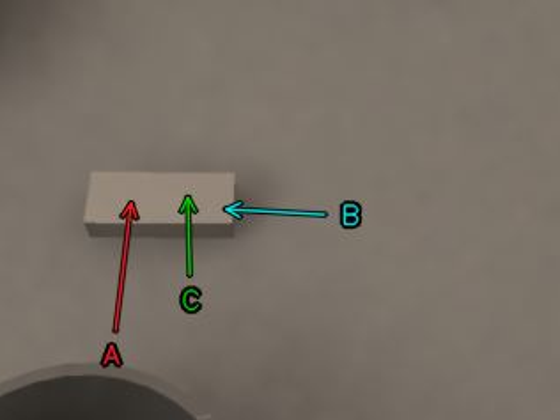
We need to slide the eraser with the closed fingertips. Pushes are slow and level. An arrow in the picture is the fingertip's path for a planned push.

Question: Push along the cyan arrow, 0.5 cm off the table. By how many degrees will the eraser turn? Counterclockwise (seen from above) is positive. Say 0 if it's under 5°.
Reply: 0
